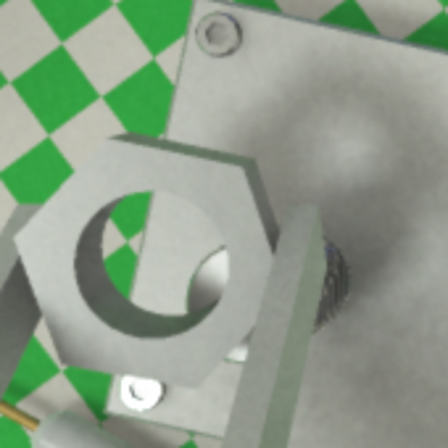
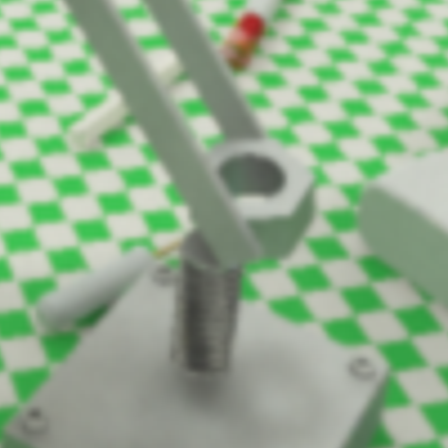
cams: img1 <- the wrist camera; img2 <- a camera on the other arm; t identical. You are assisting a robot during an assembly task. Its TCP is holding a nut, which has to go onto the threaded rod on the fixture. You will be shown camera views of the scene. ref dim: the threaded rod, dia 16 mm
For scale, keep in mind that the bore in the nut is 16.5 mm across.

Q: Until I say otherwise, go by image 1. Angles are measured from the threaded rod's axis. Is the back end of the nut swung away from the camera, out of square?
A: No

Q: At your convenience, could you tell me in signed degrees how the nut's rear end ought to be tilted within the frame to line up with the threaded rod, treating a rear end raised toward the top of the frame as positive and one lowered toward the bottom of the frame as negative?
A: +7°

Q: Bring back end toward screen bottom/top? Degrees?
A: Toward screen top, 7°

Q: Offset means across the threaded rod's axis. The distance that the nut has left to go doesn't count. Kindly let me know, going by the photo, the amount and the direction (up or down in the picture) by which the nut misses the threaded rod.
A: Up, 9.1 mm

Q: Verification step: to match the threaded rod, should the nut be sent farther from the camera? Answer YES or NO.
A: NO

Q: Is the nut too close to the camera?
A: No.

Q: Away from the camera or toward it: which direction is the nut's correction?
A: Toward the camera.
